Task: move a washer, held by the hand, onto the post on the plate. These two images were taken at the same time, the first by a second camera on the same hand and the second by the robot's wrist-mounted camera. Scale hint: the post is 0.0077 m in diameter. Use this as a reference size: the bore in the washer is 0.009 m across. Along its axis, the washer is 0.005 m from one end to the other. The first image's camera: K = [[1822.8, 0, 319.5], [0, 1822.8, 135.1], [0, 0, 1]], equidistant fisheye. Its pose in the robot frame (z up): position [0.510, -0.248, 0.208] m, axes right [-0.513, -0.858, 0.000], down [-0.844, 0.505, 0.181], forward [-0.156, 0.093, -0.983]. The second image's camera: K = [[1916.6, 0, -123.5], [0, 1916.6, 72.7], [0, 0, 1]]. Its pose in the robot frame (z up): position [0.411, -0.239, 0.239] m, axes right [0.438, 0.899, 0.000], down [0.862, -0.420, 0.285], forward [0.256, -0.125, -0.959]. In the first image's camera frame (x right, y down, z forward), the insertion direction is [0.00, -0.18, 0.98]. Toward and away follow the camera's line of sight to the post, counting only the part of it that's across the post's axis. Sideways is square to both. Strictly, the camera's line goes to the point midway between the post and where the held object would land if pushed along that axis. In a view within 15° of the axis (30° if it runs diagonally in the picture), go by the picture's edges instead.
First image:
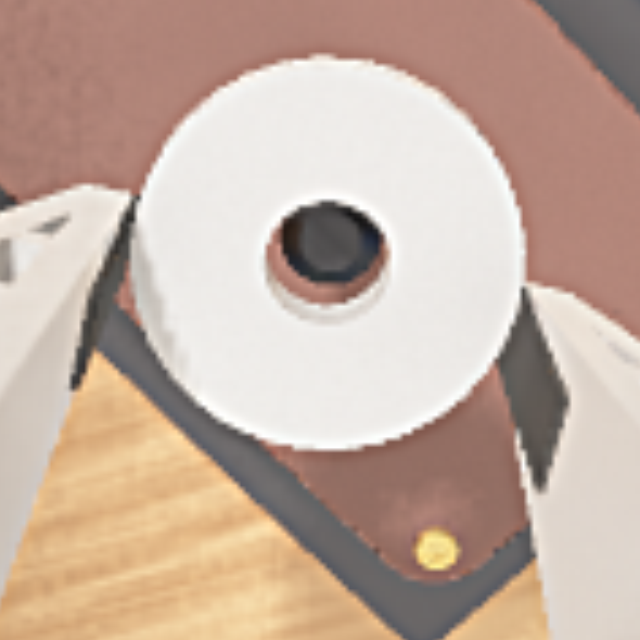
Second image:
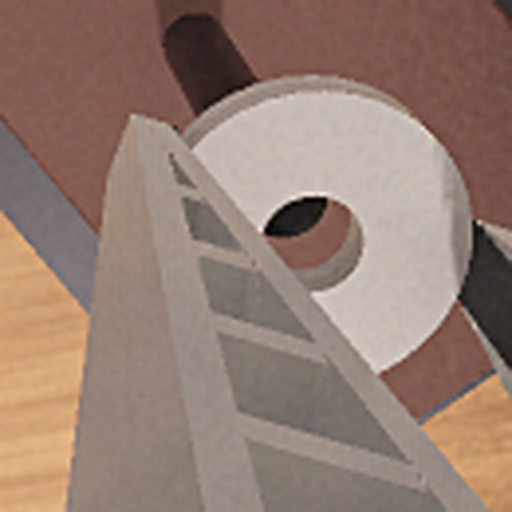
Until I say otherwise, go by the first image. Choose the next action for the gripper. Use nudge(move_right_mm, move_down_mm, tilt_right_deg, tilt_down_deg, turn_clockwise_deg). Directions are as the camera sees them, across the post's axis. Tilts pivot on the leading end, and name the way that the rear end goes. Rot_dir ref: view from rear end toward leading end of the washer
nudge(0.3, 0.5, 0, 0, 0)
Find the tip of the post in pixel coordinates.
(330, 241)
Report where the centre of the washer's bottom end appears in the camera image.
(327, 246)
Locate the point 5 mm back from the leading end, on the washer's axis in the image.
(327, 263)
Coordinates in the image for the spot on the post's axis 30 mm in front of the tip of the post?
(333, 362)
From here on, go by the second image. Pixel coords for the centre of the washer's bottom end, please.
(299, 223)
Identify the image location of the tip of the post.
(289, 204)
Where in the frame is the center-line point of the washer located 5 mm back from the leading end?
(311, 244)
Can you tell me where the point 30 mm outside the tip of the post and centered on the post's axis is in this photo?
(370, 343)
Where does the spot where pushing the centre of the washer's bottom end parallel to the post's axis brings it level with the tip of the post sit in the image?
(291, 210)
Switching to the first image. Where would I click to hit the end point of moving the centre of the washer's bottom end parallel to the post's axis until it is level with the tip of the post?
(326, 235)
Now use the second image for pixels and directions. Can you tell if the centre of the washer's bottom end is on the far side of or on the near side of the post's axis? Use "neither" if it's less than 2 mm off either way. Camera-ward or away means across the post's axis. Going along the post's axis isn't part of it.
neither
